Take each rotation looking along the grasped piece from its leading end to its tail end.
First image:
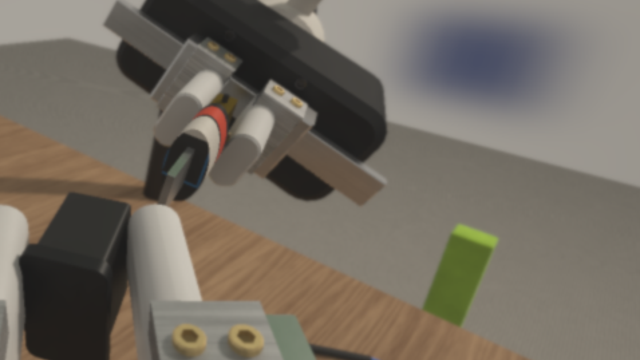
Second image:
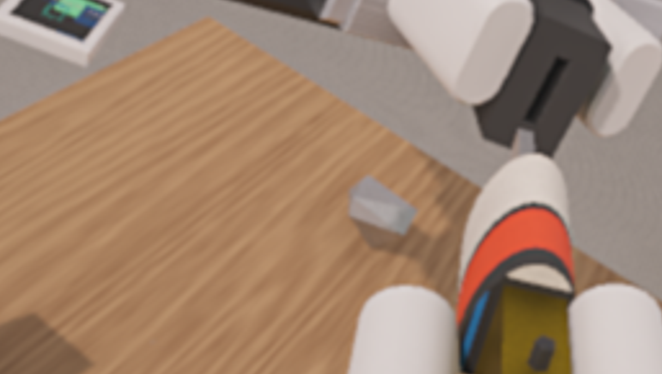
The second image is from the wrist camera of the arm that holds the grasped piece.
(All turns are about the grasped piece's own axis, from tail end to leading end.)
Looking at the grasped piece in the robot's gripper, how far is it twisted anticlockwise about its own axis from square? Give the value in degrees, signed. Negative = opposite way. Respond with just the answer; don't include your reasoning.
+16
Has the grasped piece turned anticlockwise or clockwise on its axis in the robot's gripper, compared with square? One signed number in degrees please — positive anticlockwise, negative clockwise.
+16
